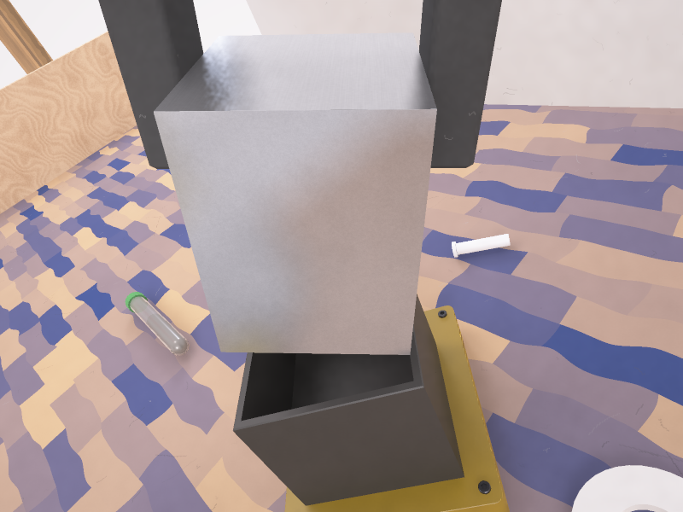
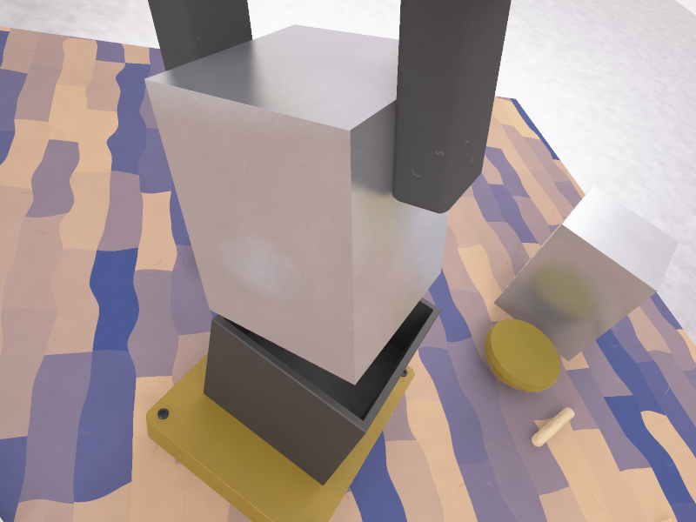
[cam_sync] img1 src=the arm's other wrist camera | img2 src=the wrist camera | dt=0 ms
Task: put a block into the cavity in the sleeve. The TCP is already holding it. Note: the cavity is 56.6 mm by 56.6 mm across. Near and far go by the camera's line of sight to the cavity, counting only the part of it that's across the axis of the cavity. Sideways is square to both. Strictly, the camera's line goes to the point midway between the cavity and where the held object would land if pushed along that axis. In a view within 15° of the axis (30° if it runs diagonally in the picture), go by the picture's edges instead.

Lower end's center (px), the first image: (321, 288)
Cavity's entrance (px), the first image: (325, 332)
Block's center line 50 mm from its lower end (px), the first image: (312, 153)
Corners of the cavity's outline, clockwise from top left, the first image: (262, 297), (394, 258), (413, 381), (240, 421)
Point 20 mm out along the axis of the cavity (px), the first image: (301, 293)
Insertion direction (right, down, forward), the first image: [0.36, 0.72, 0.59]
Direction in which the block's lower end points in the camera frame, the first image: [0.02, 0.77, 0.63]
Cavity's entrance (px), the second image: (336, 313)
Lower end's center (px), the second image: (329, 290)
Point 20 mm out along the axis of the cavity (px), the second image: (352, 280)
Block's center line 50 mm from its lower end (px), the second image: (320, 152)
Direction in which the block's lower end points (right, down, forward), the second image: [0.02, 0.77, 0.63]
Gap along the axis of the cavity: 15.1 mm
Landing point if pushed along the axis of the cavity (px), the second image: (318, 315)
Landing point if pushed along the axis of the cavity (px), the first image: (337, 318)
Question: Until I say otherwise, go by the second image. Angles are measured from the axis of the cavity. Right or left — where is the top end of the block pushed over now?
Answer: It is pushed over to the left.
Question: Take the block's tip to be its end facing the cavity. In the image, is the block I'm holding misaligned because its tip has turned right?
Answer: Yes
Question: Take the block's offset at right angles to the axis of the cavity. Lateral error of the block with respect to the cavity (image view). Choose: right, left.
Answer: Left
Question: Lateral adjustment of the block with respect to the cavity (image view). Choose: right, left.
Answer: Right
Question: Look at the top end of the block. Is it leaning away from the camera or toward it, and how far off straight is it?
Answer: Away from the camera, 5.0 degrees
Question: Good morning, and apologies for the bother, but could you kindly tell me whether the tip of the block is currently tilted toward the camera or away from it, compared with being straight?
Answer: Toward
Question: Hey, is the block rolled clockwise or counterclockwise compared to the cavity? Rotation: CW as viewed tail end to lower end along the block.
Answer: Clockwise
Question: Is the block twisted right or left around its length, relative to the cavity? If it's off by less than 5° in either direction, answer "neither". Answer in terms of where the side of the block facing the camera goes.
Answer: neither
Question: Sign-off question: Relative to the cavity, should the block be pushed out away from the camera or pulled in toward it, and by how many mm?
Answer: Out away from the camera, 3.9 mm
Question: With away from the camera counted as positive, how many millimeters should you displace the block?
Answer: 3.9 mm
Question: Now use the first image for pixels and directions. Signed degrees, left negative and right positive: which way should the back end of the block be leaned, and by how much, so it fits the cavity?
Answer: -18.2°
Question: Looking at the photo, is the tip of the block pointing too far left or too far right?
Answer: It's pointing too far left.
